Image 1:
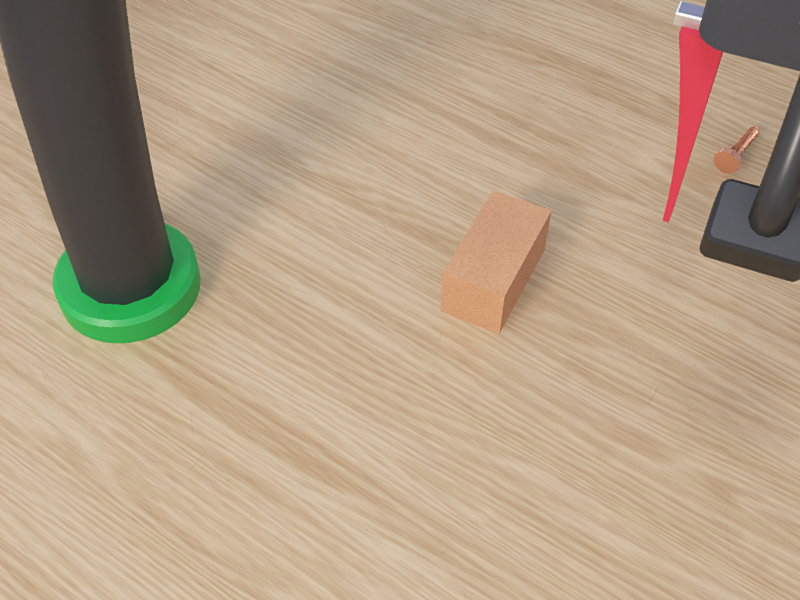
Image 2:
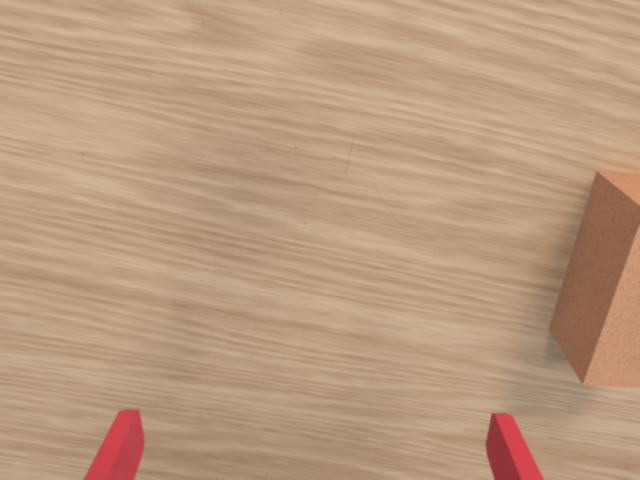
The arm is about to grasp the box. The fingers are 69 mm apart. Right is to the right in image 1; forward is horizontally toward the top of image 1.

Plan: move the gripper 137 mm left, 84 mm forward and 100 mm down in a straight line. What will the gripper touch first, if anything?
The box
